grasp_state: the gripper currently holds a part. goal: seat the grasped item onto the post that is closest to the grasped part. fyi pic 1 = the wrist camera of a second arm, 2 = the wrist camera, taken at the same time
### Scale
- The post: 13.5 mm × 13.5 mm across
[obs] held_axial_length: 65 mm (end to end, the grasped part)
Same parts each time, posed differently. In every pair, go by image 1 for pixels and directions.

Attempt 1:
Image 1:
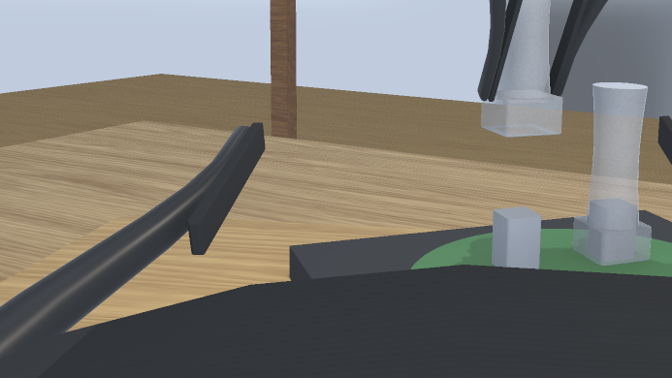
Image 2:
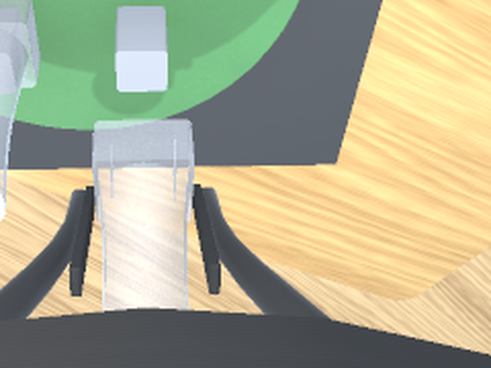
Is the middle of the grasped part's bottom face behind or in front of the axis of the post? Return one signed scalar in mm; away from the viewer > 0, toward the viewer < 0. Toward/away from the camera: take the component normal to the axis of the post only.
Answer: 0

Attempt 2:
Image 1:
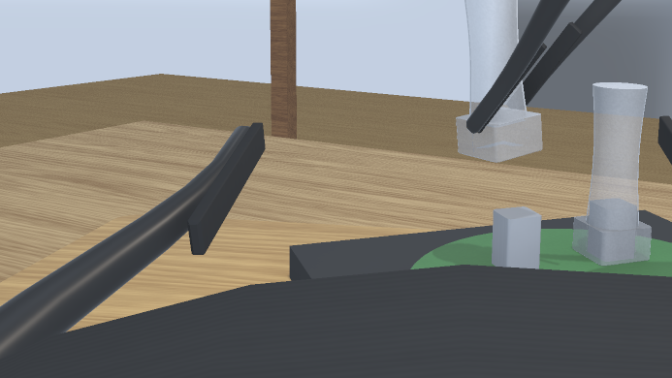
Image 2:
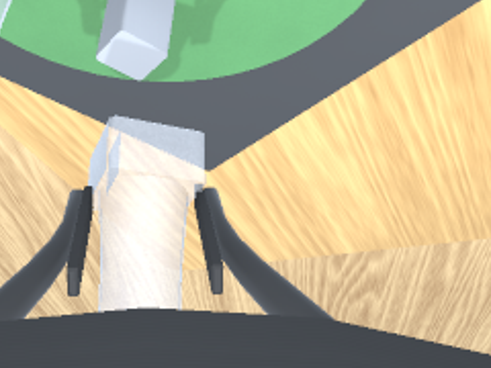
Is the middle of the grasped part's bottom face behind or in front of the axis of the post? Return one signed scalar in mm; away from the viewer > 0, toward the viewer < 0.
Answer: -3

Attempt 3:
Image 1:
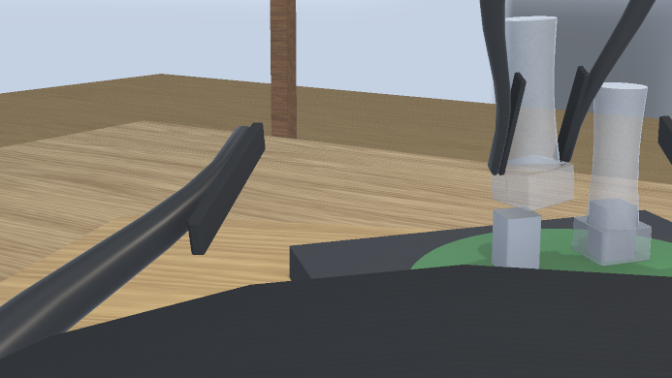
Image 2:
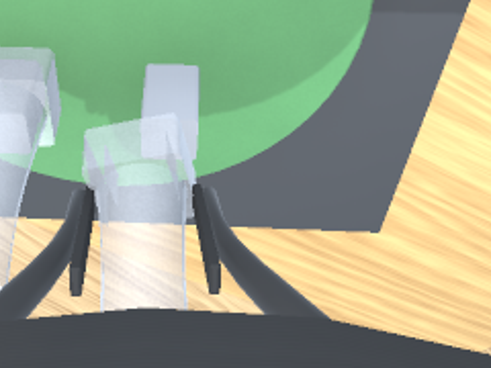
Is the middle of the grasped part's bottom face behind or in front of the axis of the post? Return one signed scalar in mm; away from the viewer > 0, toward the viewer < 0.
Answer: 3

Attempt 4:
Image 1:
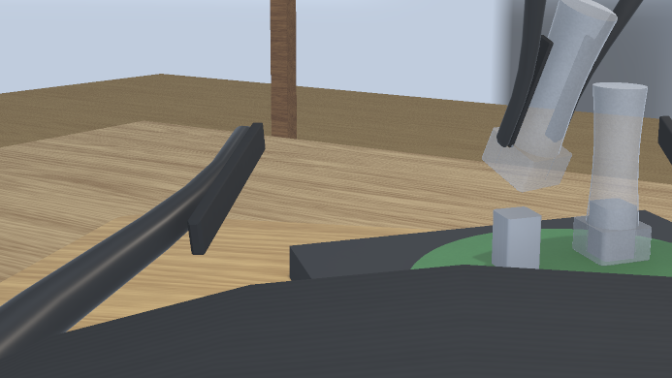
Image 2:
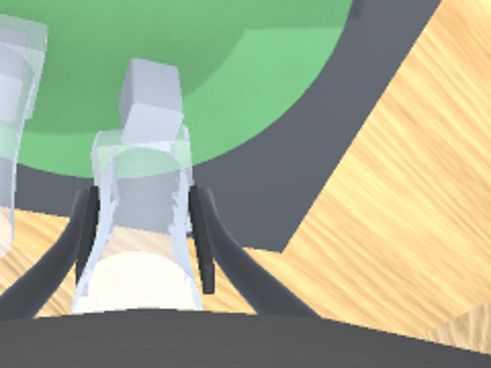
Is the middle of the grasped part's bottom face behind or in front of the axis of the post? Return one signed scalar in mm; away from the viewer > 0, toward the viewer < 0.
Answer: 2
